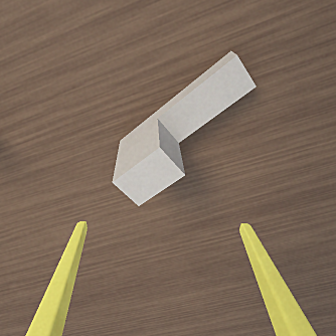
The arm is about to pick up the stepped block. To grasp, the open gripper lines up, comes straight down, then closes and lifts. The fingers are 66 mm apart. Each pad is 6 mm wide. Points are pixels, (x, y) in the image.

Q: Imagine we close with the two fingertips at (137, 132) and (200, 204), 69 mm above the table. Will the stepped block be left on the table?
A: Yes
